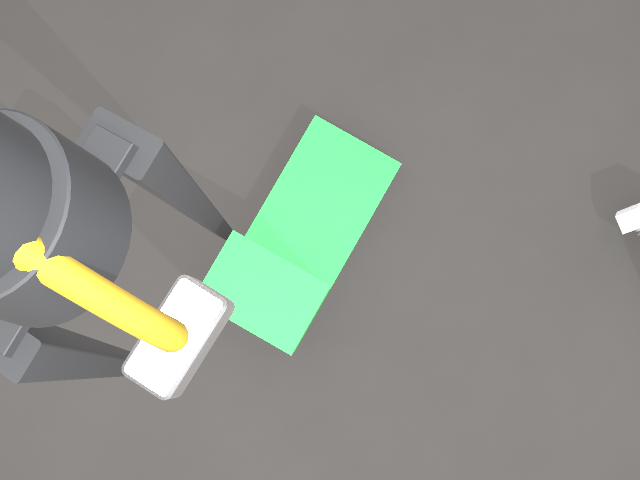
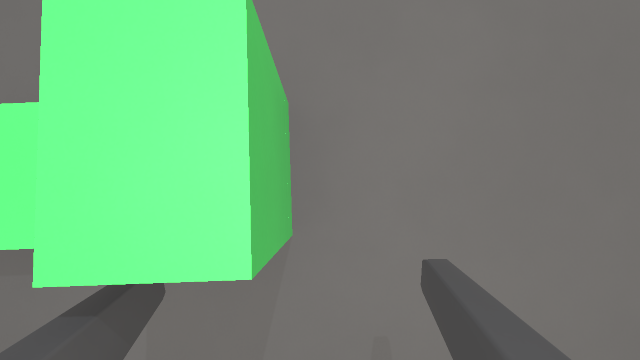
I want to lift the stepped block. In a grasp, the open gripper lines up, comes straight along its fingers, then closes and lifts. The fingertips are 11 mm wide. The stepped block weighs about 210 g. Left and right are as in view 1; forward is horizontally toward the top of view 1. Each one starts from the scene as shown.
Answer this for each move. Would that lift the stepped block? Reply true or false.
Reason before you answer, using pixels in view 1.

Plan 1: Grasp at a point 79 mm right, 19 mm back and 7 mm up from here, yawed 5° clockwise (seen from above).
Open fingertips: [288, 392] and [370, 274]
Their height above the table: 44 mm
Way in: clear.
The fingers overlap it by 31 mm from their tips.
Width at the pads: 40 mm
Once gripped, the pads press on it head-on.
Weight: about 210 g
Center of mass: [282, 268]
The pads can hold that.
Answer: true

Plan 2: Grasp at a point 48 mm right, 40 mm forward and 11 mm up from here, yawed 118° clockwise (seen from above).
Open fingertips: [235, 163] and [310, 284]
Their height above the table: 48 mm
Way in: a finger hits the stepped block at [327, 284].
Answer: false

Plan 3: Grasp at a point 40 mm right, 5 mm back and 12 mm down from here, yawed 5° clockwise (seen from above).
Open fingertips: [219, 365] and [299, 252]
Their height above the table: 26 mm
Way in: clear.
The fingers overlap it by 51 mm from their tips.
Width at the pads: 42 mm
Once gripped, the pads press on it head-on.
Weight: about 210 g
Center of mass: [282, 268]
The pads can hold that.
Answer: true

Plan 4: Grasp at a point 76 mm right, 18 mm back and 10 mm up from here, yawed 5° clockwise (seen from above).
Open fingertips: [284, 391] and [366, 272]
Their height above the table: 47 mm
Way in: clear.
The fingers overlap it by 28 mm from their tips.
Width at the pads: 40 mm
Once gripped, the pads press on it head-on.
Weight: about 210 g
Center of mass: [282, 268]
The pads can hold that.
Answer: true

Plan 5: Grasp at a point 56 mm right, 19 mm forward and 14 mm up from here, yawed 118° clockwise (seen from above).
Open fingertips: [250, 201] and [326, 323]
Their height above the table: 51 mm
Way in: clear.
The fingers overlap it by 23 mm from their tips.
They meet a corner or a slope.
That's too steep for friction to hold.
Answer: false
